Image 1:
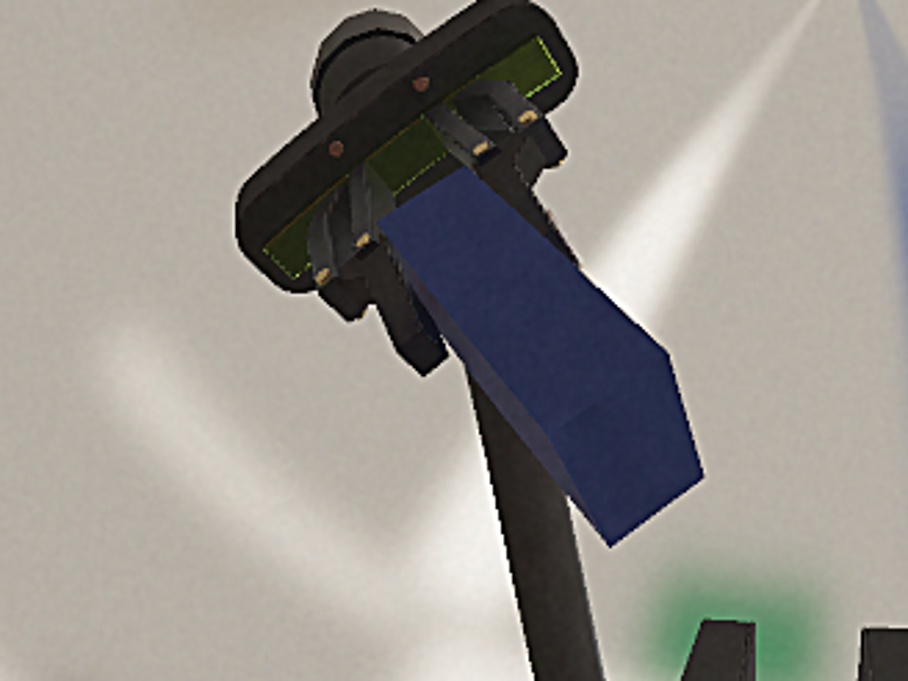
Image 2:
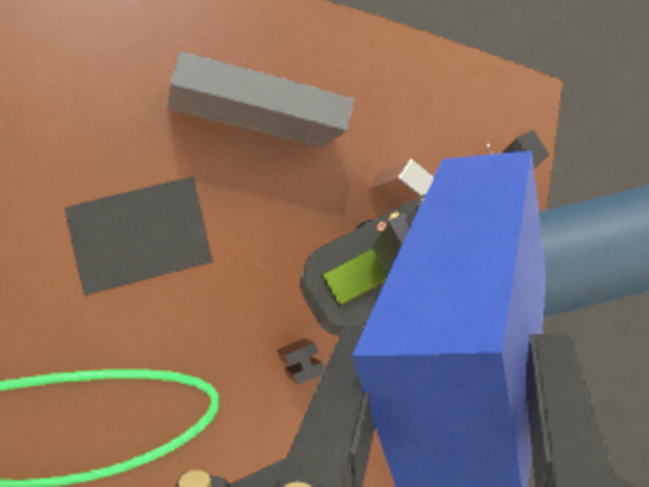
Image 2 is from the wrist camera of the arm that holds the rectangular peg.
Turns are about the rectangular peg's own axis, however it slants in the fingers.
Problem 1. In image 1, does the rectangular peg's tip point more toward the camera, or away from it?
toward
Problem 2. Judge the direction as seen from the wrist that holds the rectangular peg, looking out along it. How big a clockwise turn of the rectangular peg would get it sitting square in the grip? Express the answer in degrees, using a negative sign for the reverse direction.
11
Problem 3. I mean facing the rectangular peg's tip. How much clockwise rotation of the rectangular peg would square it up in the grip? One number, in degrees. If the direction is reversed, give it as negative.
-11
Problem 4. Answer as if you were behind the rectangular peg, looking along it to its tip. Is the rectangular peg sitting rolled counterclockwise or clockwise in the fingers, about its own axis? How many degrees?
11 deg counterclockwise
